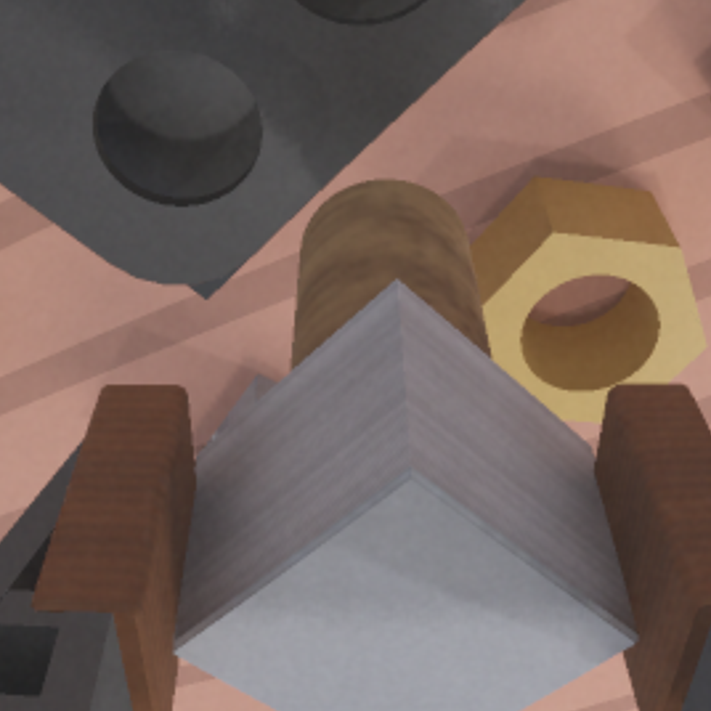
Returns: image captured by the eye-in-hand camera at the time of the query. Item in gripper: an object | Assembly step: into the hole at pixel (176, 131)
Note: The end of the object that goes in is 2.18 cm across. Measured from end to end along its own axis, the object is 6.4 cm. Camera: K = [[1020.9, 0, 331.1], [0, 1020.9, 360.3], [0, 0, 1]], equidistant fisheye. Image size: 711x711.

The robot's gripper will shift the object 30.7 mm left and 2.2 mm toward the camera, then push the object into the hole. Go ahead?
Yes. It's already straight, so go ahead.
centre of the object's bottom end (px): (384, 255)
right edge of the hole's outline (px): (261, 141)
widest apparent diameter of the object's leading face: 169 px
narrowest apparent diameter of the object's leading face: 146 px
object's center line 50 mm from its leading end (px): (400, 532)
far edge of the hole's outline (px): (170, 205)
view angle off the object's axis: 29°
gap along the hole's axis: 24.4 mm
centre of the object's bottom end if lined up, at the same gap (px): (148, 209)
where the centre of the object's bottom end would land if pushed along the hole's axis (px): (379, 171)
